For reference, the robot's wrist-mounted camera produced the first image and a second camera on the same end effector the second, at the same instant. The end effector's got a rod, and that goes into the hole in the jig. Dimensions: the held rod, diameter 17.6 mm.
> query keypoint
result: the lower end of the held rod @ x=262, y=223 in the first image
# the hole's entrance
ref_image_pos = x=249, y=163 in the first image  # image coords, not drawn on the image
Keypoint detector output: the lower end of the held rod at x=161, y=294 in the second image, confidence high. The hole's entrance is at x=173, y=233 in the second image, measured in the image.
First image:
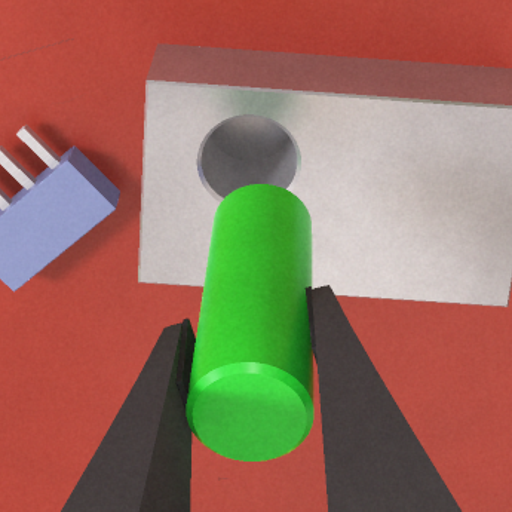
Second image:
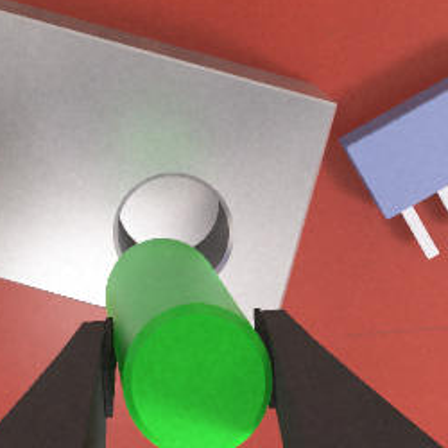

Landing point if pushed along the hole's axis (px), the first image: x=262, y=153

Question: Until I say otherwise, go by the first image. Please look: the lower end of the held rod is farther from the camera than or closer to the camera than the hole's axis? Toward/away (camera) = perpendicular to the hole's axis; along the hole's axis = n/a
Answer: Closer

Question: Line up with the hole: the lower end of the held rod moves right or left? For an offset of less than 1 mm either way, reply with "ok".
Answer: Left

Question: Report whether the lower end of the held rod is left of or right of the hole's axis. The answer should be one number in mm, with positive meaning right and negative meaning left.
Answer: 2.8
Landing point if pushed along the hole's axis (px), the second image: x=155, y=241
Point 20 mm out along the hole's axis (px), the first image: x=247, y=206

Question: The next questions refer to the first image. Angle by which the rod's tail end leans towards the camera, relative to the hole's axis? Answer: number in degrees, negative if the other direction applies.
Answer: -6

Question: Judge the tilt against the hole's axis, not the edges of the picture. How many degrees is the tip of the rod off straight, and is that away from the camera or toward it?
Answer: 6°, toward the camera
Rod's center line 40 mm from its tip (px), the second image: x=190, y=363
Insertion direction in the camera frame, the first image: [0.00, -0.32, 0.95]
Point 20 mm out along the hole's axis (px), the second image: x=178, y=264
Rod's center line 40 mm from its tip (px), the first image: x=252, y=376
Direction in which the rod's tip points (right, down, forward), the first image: [0.04, -0.41, 0.91]

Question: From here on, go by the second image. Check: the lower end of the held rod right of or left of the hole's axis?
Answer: Left

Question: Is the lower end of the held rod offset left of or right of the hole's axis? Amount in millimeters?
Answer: Left, 3.2 mm
